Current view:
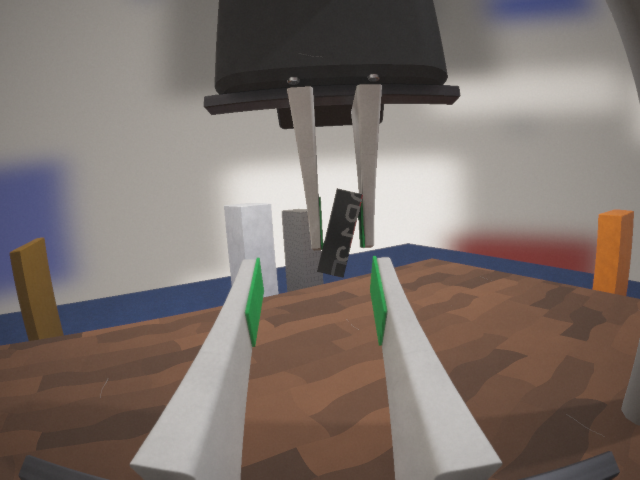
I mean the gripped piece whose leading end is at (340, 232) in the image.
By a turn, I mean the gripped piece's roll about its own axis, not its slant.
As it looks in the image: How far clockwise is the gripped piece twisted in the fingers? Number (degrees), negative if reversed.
16
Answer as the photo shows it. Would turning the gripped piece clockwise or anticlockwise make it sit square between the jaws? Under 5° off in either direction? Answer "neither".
anticlockwise
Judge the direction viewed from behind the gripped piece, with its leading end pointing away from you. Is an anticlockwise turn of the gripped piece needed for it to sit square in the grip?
no
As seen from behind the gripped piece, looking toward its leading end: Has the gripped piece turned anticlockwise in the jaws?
yes
